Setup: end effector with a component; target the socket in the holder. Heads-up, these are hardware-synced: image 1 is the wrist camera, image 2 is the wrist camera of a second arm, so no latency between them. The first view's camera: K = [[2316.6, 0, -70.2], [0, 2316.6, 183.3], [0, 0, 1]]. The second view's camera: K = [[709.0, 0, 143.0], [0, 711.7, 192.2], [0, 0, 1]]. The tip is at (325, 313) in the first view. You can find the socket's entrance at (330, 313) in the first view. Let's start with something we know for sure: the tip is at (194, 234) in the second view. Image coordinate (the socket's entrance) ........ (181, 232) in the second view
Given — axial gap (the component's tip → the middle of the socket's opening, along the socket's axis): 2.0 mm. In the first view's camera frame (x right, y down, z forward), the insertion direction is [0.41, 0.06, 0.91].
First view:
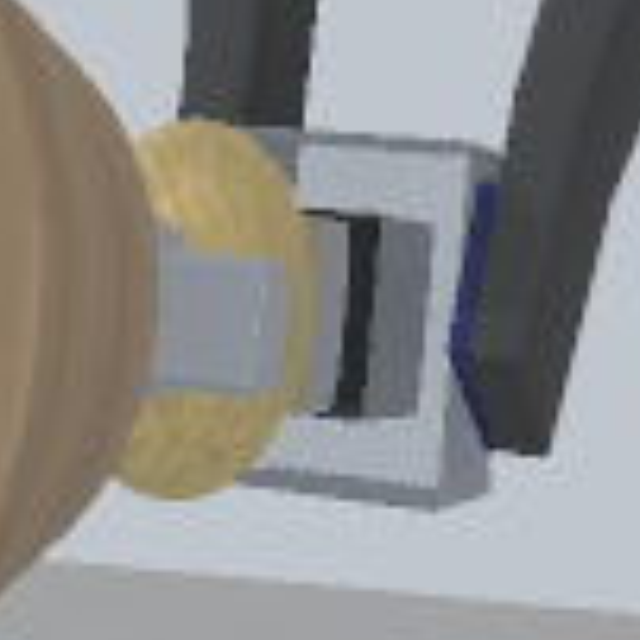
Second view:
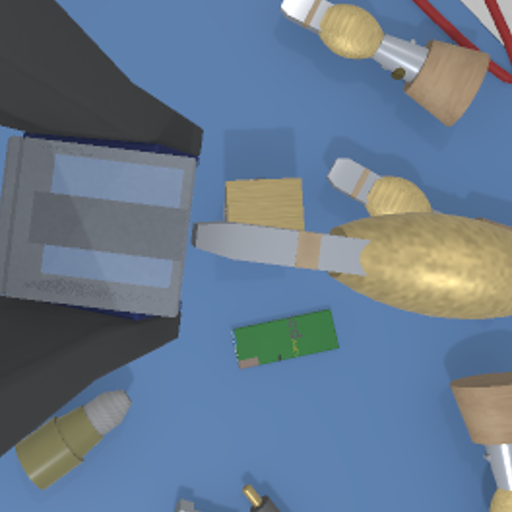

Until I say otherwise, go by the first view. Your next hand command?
It's lined up and straight, so push it straight in.
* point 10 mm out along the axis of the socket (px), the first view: (301, 313)
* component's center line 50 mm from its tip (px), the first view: (138, 308)
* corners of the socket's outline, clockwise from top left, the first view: (299, 207), (382, 214), (362, 422), (280, 412)
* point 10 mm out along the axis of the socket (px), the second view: (244, 240)
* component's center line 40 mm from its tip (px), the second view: (447, 265)
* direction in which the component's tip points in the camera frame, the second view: [-0.99, -0.12, 0.00]
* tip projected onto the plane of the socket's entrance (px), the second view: (181, 232)
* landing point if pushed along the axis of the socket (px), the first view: (330, 313)
